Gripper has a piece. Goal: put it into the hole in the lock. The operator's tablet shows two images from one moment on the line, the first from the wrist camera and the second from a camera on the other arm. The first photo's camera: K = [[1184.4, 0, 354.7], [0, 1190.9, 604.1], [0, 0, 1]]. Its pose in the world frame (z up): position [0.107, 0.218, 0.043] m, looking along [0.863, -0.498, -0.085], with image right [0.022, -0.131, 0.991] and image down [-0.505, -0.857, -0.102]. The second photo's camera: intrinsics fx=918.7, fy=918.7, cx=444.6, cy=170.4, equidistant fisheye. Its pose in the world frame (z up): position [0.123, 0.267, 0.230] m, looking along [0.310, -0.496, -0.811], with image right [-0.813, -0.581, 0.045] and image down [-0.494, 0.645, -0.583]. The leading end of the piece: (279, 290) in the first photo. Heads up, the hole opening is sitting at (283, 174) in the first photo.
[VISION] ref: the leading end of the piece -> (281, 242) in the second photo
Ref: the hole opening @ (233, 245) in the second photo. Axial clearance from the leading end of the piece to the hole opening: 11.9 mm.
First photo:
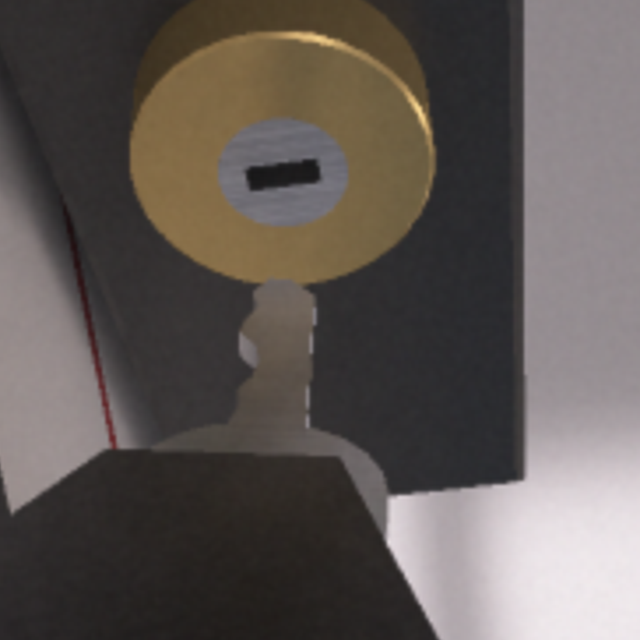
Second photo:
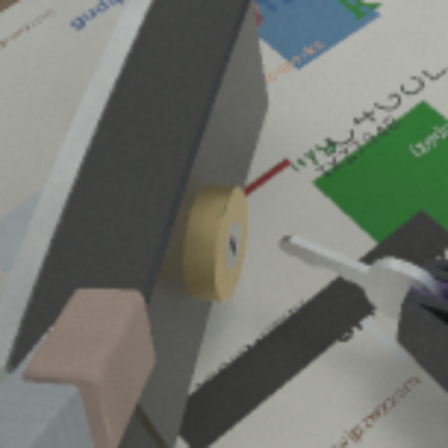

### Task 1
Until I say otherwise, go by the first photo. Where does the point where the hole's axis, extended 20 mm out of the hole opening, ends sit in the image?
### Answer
(286, 326)

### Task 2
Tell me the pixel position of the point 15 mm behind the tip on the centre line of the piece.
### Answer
(270, 376)

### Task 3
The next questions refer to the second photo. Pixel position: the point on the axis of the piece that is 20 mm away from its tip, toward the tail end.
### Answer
(351, 271)

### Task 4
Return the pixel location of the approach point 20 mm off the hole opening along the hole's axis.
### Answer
(309, 255)

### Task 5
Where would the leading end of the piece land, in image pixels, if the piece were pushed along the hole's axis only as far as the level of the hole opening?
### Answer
(236, 236)

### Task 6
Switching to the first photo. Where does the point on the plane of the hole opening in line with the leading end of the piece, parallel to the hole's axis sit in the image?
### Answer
(278, 204)

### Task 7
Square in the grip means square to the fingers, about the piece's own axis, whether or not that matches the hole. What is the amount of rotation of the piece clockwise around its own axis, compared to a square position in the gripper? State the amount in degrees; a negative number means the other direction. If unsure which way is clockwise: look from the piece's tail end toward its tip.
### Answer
0

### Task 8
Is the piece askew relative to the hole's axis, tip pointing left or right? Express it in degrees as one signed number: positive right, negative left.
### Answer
3

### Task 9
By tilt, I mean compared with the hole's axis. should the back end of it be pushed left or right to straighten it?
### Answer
right

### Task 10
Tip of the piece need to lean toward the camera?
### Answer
Yes

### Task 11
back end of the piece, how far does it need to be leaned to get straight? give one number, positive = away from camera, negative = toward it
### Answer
+16°

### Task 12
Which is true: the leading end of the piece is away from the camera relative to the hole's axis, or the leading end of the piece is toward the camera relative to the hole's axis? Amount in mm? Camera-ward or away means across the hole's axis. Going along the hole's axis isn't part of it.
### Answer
Away, 3.6 mm

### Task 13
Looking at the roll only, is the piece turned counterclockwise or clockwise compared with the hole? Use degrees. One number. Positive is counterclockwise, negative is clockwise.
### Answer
-10

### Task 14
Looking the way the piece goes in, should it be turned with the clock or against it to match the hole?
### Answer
Against it

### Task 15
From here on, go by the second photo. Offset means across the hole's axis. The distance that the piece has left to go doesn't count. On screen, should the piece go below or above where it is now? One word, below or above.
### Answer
below

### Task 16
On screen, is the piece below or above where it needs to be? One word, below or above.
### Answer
above

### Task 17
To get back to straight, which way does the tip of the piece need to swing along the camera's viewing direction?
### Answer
Toward the camera
